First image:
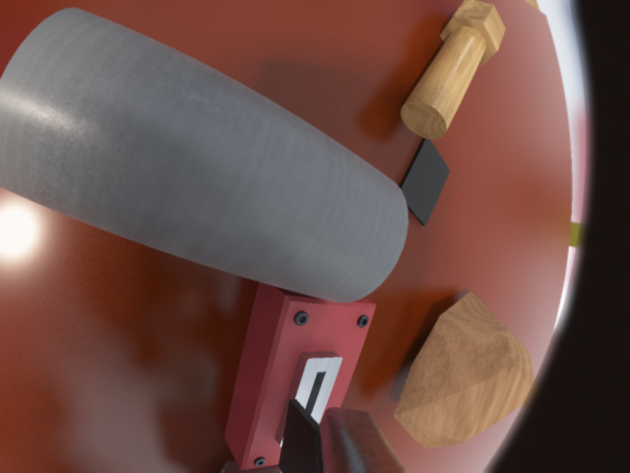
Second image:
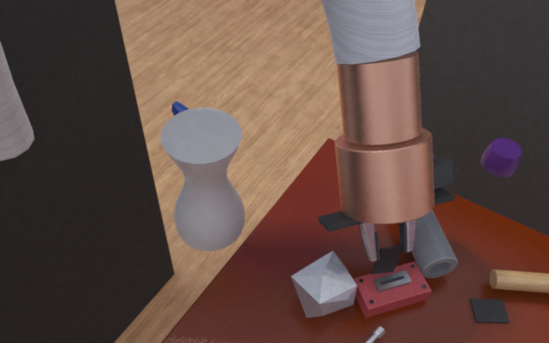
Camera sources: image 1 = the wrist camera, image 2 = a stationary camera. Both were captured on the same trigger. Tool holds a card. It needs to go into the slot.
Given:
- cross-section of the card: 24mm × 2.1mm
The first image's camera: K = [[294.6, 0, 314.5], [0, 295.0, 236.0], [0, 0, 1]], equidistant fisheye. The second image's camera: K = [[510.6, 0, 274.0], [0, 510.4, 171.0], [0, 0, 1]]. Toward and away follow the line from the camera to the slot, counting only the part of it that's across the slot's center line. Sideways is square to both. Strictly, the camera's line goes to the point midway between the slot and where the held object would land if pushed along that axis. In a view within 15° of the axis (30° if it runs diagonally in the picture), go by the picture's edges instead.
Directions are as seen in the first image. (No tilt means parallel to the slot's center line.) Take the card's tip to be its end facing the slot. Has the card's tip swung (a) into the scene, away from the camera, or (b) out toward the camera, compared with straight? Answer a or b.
a

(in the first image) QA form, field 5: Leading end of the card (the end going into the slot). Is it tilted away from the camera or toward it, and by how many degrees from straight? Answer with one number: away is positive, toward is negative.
18.3°

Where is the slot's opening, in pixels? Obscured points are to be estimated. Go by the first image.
(310, 405)

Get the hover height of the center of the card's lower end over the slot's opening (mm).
3.9 mm

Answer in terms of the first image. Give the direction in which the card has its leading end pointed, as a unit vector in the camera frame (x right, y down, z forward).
[-0.39, 0.10, 0.92]

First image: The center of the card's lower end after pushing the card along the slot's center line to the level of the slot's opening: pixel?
(280, 426)

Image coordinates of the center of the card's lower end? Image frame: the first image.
(286, 434)

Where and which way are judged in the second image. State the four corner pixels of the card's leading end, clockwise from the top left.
(371, 273), (392, 270), (393, 272), (372, 274)

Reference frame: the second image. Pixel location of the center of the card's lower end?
(382, 272)

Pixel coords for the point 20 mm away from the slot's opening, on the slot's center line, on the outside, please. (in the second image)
(396, 269)

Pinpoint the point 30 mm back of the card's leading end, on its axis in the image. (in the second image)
(391, 248)

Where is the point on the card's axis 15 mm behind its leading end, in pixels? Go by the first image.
(305, 462)

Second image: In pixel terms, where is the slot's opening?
(392, 280)

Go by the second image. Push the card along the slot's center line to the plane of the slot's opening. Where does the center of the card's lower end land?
(381, 274)

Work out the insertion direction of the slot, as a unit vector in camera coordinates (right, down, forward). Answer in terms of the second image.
[-0.03, 0.67, 0.74]

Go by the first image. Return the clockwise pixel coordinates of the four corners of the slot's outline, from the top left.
(317, 372), (326, 371), (304, 433), (295, 435)

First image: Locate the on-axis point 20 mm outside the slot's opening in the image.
(350, 446)
